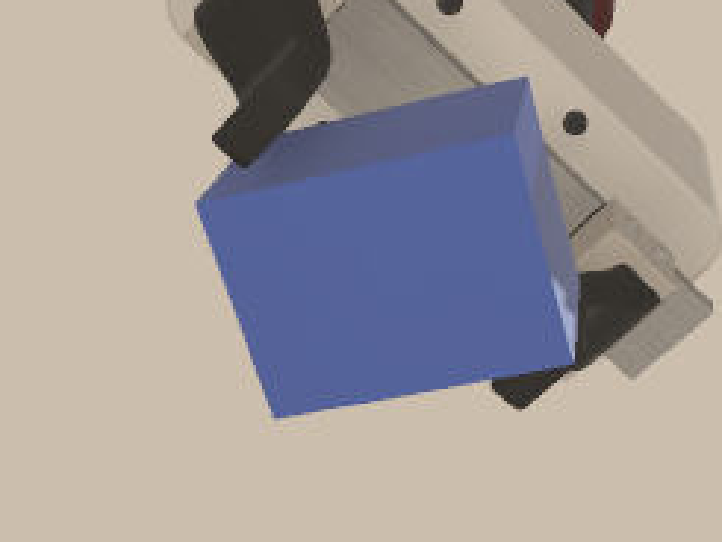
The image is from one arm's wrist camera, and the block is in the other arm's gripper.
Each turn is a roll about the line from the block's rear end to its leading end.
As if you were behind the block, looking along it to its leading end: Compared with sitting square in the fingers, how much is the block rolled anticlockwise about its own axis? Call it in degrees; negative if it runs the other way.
32
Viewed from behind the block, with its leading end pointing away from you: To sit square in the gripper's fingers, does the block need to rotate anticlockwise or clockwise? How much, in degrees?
clockwise, 32°
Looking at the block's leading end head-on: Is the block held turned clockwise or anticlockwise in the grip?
clockwise
